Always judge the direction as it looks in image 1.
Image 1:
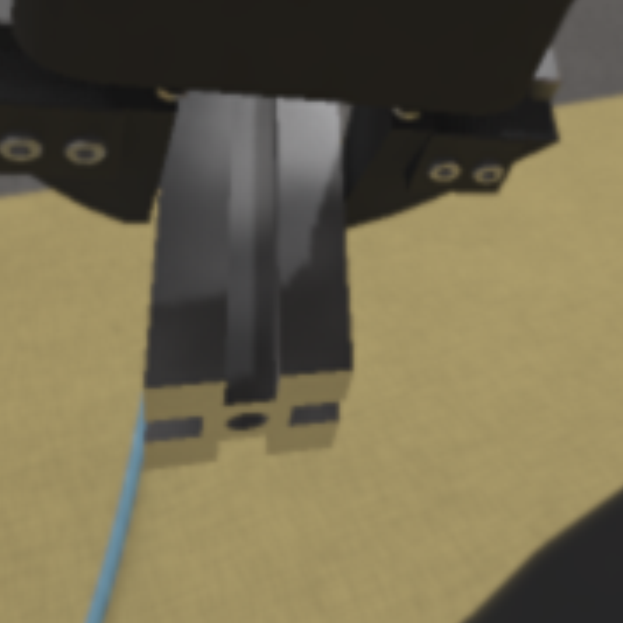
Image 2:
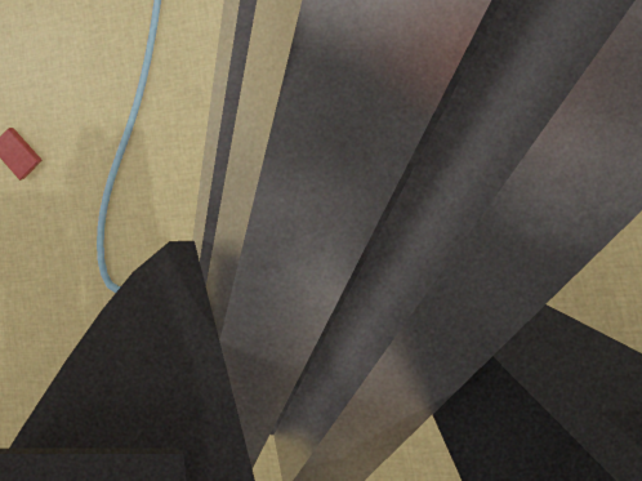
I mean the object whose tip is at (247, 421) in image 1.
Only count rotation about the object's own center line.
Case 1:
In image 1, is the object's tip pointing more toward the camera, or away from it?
toward
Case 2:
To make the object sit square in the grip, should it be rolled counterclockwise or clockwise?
clockwise
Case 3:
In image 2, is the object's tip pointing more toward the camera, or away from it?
away
